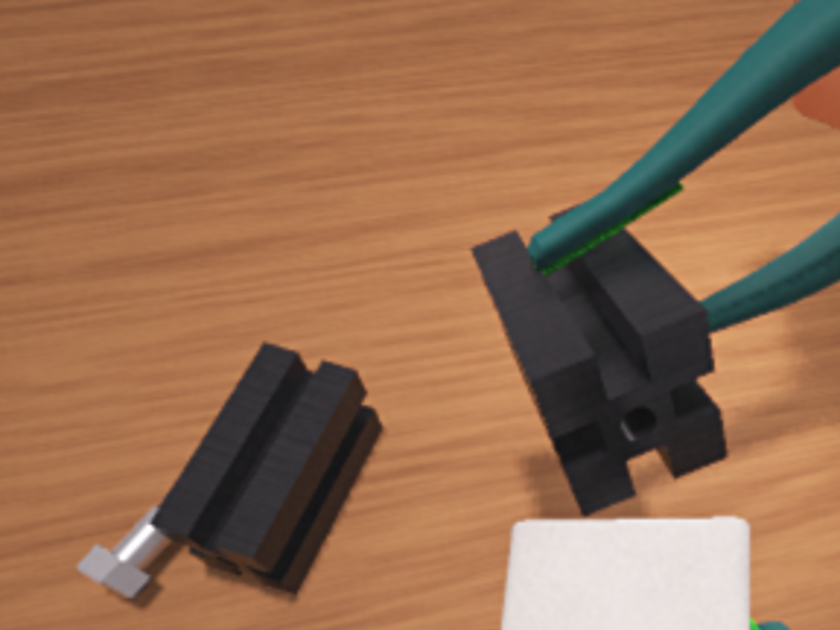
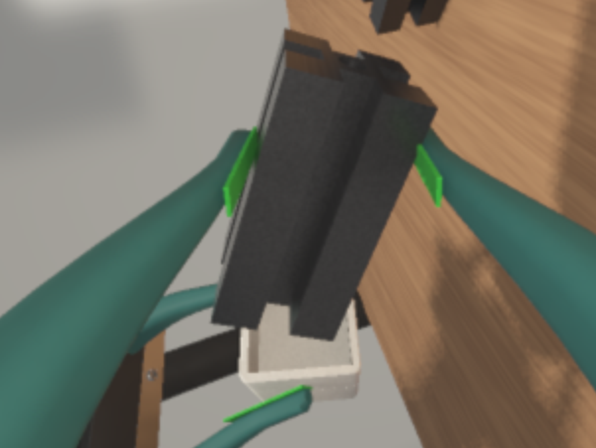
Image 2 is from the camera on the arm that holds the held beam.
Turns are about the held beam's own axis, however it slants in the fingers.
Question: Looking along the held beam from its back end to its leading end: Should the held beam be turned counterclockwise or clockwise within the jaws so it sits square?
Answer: Clockwise

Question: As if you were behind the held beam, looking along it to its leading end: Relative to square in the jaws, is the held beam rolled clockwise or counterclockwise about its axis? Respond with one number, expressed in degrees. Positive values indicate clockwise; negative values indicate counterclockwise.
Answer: -5

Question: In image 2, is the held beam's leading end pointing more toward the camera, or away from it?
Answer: Away

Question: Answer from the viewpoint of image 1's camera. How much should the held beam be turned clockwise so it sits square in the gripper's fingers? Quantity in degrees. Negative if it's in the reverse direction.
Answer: -5
